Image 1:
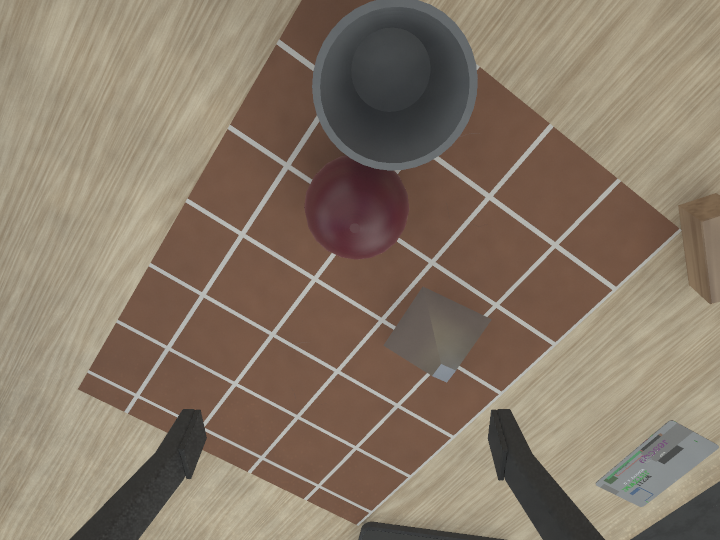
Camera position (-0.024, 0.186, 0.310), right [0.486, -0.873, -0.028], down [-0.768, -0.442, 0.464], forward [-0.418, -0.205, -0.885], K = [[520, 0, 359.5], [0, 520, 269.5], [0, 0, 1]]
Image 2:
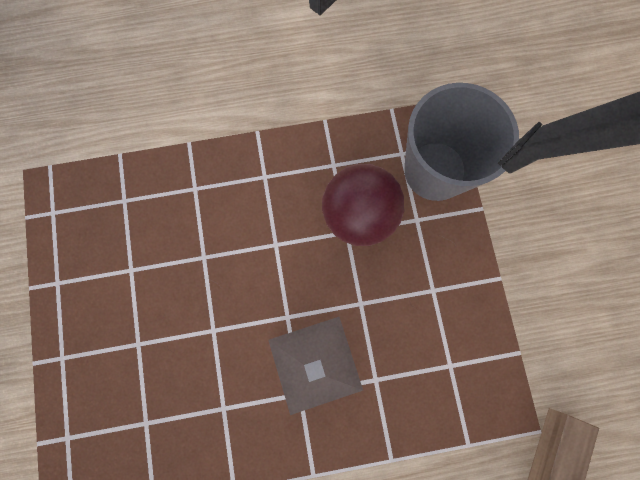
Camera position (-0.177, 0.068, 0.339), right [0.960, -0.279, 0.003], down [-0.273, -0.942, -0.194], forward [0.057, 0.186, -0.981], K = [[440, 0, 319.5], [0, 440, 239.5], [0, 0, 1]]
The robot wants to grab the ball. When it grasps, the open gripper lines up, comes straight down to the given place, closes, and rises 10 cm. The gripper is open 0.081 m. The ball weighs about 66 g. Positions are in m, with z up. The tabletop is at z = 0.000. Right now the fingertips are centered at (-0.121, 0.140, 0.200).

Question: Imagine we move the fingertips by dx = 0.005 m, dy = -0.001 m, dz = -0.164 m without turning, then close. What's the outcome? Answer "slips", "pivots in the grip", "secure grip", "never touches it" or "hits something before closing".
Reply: secure grip
